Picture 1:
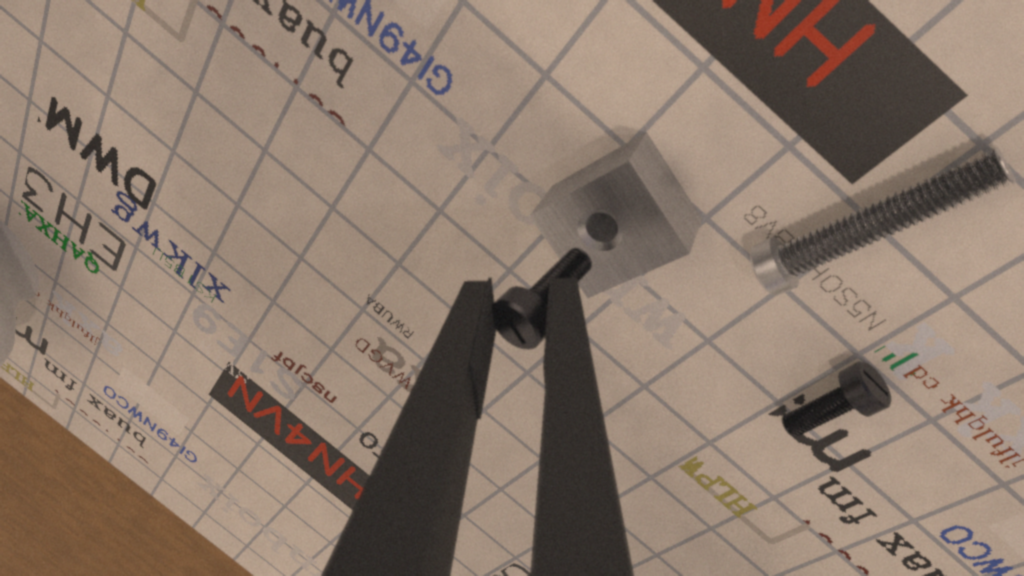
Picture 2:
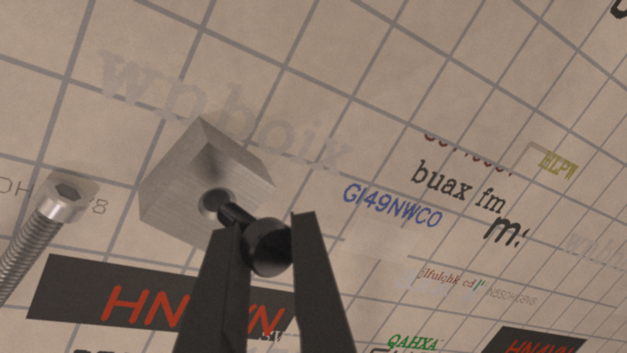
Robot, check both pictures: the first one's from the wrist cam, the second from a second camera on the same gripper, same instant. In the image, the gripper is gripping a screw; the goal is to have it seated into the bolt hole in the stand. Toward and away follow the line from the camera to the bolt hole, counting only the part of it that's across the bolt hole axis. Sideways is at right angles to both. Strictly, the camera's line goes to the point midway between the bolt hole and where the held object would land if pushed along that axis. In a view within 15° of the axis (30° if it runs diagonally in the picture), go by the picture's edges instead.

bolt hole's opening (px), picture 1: [599, 230]
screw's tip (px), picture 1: [580, 259]
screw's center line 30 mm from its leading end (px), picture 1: [514, 325]
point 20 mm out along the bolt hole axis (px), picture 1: [579, 266]
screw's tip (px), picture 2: [227, 212]
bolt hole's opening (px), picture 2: [217, 203]
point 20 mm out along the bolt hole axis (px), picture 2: [228, 239]
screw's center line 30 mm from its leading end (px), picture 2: [274, 251]
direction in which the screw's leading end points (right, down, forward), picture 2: [-0.56, -0.28, 0.78]
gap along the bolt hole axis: 11.3 mm
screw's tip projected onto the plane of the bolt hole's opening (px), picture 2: [221, 194]
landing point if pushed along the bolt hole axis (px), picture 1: [591, 239]
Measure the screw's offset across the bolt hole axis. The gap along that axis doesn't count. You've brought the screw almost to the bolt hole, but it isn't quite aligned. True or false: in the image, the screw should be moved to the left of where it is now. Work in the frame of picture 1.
False
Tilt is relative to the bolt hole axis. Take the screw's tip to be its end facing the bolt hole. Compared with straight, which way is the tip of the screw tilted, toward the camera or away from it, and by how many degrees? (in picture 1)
Toward the camera, 14.0°
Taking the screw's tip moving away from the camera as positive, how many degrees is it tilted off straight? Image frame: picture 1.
-14.0°
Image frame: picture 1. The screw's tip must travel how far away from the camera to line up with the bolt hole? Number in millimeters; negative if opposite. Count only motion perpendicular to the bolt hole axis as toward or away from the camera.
-3.9
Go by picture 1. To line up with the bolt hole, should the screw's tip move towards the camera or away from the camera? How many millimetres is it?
towards, 3.9 mm
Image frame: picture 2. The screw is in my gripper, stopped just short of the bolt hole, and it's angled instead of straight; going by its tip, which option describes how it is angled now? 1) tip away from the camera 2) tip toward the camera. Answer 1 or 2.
1
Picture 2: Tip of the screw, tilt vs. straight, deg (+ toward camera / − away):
-8.0°
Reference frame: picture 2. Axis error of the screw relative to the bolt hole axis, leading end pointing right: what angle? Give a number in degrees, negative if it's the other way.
-15.8
